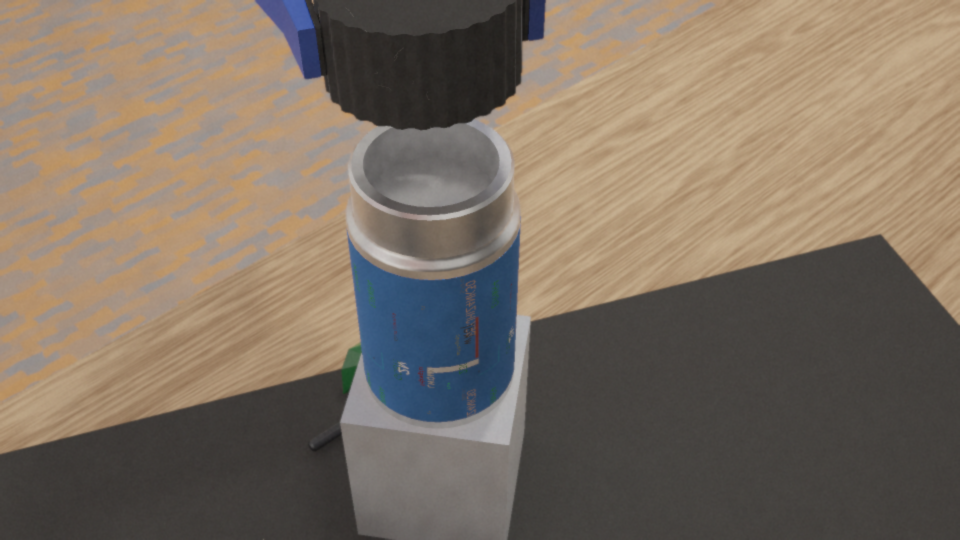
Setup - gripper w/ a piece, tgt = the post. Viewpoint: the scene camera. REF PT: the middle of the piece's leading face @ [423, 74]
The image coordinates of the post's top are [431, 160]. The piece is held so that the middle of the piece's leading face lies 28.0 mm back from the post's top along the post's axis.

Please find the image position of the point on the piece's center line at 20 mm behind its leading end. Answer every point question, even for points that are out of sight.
[419, 13]
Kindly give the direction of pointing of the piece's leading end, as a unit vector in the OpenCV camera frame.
[0.02, 0.75, 0.67]
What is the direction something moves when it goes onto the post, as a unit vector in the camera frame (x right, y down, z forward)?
[0.00, 0.69, 0.72]
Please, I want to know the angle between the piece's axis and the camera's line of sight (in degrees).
59°
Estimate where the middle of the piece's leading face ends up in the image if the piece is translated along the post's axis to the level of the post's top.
[426, 148]
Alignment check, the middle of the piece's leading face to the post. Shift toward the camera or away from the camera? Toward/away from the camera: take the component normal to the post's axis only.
toward
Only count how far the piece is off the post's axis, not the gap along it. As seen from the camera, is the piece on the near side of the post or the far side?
far
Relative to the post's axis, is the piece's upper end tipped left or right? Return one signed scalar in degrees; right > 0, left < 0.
-1
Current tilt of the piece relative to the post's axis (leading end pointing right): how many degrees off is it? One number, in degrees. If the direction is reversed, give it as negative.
1
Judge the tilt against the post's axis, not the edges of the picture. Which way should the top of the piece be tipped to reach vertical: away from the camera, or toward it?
toward
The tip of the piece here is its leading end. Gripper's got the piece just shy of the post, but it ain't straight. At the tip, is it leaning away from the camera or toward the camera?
Toward
